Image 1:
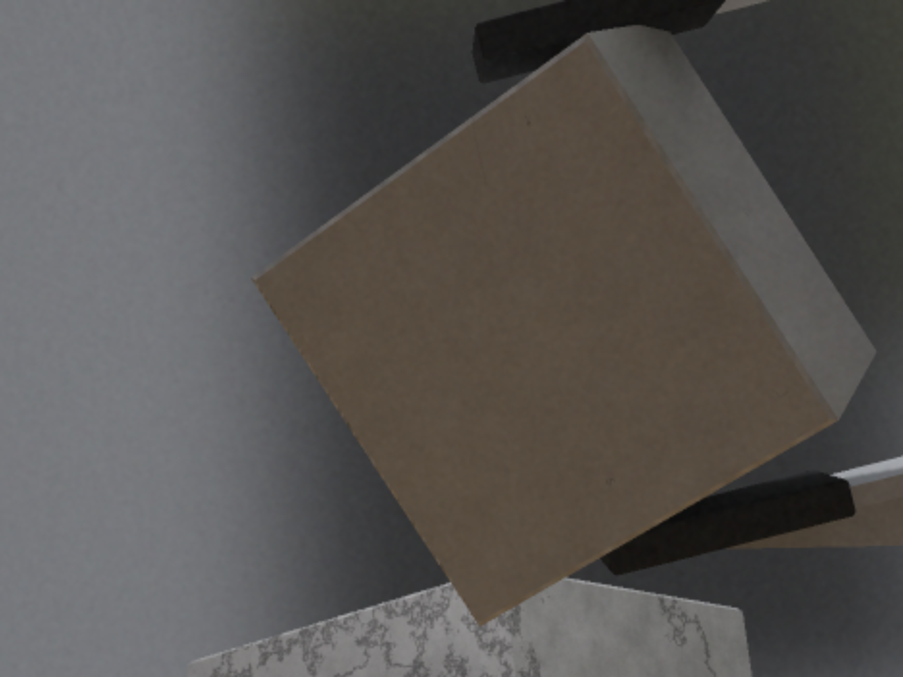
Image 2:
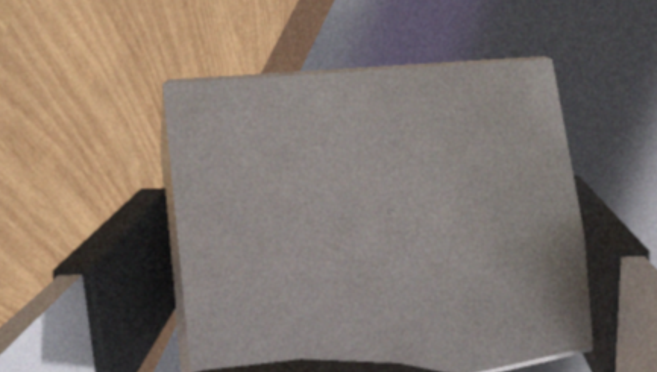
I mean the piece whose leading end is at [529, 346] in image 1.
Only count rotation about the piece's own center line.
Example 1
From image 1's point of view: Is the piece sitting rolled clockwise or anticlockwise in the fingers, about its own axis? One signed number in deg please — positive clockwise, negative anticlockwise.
-18

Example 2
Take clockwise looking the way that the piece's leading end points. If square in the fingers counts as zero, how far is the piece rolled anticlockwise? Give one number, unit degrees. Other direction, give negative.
-18

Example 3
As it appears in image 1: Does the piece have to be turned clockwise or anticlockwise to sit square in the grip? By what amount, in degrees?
Clockwise, 18°
